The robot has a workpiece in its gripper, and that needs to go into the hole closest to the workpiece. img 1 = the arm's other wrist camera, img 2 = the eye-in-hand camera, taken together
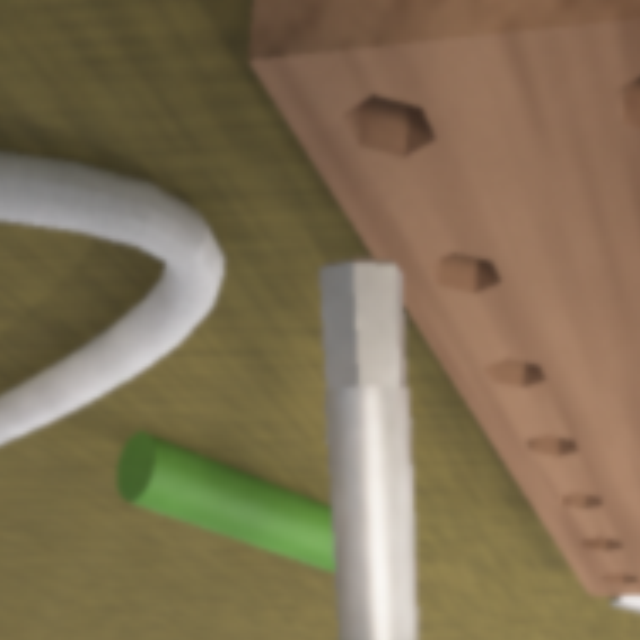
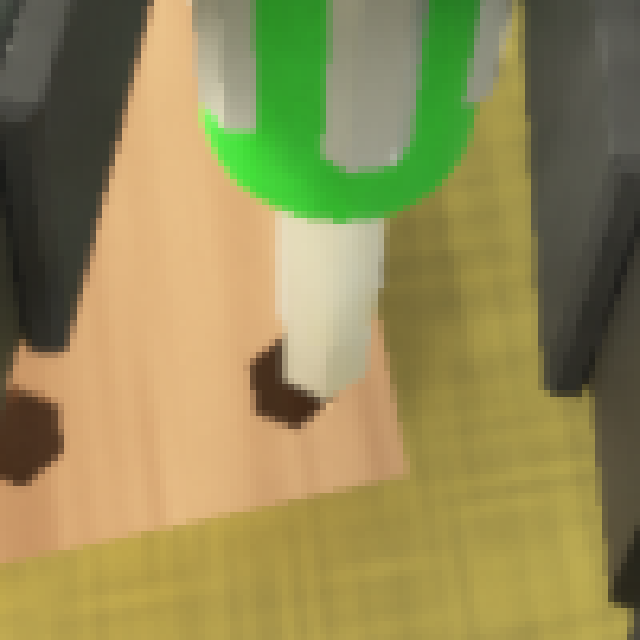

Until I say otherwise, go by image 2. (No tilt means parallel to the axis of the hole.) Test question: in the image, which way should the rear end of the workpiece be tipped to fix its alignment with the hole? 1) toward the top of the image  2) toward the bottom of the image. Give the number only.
2

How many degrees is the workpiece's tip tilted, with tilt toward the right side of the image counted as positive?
5°

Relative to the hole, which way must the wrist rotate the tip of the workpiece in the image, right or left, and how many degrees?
Left, 5 degrees

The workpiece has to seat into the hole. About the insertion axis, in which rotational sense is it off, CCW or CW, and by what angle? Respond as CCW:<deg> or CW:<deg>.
CW:10

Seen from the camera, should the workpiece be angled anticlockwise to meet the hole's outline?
Yes

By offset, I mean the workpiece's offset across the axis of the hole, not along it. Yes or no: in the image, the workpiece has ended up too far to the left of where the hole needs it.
No

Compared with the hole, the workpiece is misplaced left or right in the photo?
Right
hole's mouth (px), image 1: [389, 127]
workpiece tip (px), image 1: [361, 264]
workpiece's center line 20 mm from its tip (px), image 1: [372, 507]
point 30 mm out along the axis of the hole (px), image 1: [357, 478]
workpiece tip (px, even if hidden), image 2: [324, 356]
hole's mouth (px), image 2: [291, 381]
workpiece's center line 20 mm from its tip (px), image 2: [331, 232]
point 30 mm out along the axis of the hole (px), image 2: [331, 341]
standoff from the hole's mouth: 11.3 mm
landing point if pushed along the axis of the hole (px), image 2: [309, 369]
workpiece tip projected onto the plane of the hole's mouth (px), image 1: [373, 133]

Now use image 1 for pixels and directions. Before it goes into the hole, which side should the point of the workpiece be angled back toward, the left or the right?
It should be angled back toward the right.

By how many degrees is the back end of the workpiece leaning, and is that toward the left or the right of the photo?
9°, toward the right.
